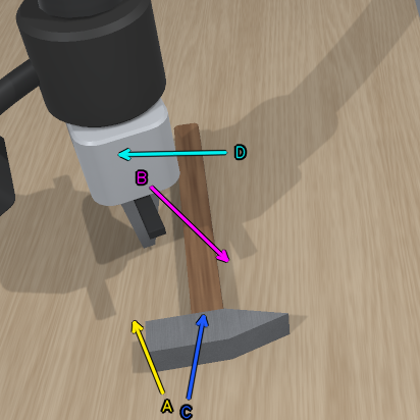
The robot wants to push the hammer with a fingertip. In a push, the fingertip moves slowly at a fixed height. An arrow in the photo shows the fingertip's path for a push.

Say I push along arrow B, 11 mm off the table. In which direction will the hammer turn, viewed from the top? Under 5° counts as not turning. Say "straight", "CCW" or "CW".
CW
